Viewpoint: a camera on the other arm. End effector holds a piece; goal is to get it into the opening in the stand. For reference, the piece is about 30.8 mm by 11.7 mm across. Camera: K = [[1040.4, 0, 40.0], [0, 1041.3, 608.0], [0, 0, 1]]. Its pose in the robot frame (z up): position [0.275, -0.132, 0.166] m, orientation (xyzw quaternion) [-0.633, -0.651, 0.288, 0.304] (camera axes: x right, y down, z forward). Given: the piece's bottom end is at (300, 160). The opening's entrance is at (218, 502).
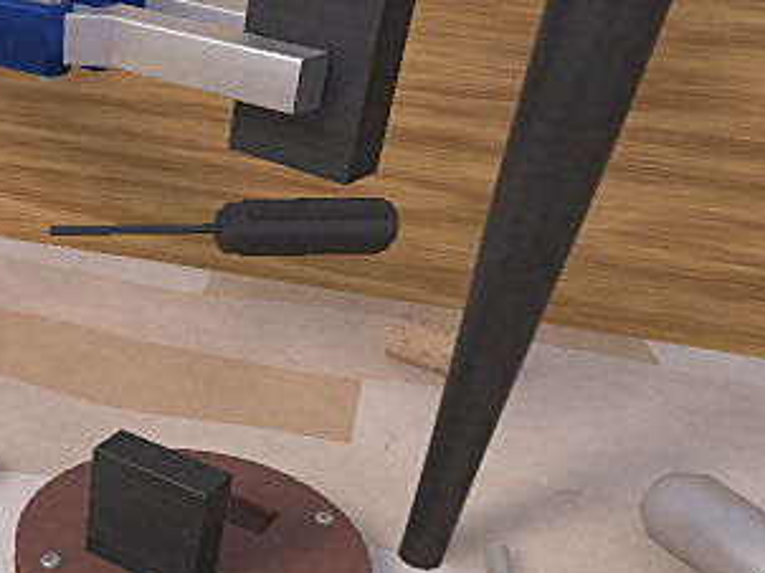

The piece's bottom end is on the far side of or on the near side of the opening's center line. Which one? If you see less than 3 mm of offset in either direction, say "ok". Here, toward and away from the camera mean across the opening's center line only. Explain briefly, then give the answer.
Lower end at (300, 160), opening at (218, 502)
Gap along the axis ≈ 87.5 mm
Pushed straight in, it lands at (238, 493)
Its miss has a component of 11.8 px to the far side
Scale that way ≈ 2.05 px/mm
Offset = 11.8 / 2.05 = 5.8 mm
Answer: Far side
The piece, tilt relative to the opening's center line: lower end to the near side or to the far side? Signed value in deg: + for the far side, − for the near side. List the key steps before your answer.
If it were straight, the piece would be seen about 74° from end-on
It's seen about 73° from end-on
Its rear end leans 74 - 73 = 1° to the near side, so its lower end points to the far side
Answer: +1
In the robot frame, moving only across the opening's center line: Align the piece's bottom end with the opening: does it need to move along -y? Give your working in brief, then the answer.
Move right ≈ -5.0 mm, along [0.22, 0.98, 0.00]
Move to the far side ≈ -5.7 mm, along [-0.98, 0.22, 0.00]
y: -5.0 × 0.98 + -5.7 × 0.22 = -6.2 mm
Answer: Yes
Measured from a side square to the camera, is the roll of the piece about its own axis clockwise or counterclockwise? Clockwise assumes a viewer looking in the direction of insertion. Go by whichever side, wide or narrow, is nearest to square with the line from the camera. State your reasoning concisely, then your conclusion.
Across its lower end, its midline runs from (244, 143) to (361, 179)
Square to the camera, that would run from (230, 153) to (372, 168)
So it's rolled about 32° clockwise
Answer: Clockwise
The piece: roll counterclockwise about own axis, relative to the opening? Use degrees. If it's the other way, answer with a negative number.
-8
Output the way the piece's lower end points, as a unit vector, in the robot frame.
[-0.01, 0.01, -1.00]
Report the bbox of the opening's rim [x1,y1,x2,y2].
[156, 472, 281, 535]
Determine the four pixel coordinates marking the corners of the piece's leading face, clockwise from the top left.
(228, 148), (259, 138), (376, 173), (345, 186)
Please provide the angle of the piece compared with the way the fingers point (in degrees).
90°
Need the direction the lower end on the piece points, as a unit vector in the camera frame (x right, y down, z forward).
[-0.02, 0.75, 0.66]
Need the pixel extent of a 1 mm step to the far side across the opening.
2.1
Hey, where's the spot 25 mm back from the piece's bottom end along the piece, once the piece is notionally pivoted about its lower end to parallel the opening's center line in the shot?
(324, 32)
